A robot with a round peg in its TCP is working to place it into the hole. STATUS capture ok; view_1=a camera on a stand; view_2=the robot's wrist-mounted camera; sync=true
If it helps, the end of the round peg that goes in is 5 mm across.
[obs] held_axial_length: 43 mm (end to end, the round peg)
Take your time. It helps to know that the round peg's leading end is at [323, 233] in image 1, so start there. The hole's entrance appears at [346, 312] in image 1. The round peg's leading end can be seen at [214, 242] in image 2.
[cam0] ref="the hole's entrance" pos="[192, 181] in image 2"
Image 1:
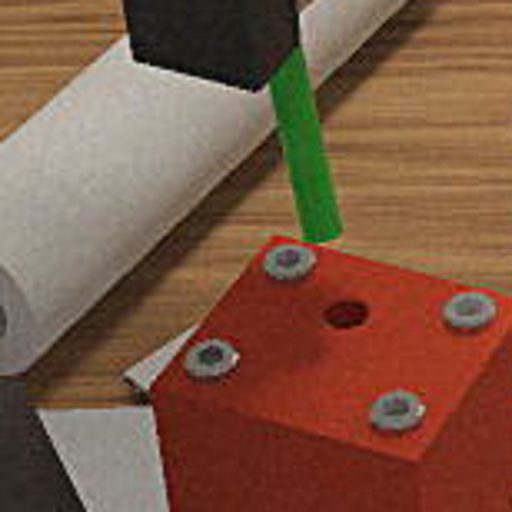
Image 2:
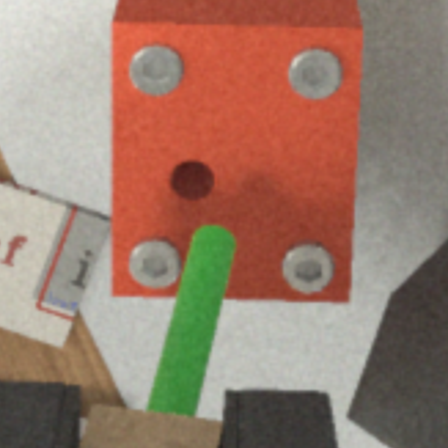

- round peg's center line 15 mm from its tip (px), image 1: [298, 124]
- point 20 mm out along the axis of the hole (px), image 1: [332, 190]
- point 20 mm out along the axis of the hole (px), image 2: [186, 260]
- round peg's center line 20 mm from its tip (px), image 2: [182, 368]
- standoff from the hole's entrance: 15.4 mm
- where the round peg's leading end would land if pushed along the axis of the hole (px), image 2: [216, 182]
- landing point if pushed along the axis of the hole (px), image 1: [334, 327]
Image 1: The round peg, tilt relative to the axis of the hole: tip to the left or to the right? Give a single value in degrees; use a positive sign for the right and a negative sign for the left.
5
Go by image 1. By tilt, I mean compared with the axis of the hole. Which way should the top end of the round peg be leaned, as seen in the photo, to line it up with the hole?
Right
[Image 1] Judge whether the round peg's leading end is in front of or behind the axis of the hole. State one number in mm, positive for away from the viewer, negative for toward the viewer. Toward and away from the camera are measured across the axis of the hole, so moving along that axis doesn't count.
-2.4
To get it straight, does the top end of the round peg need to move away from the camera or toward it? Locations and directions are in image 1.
Toward
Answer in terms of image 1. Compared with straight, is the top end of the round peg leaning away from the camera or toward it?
Away
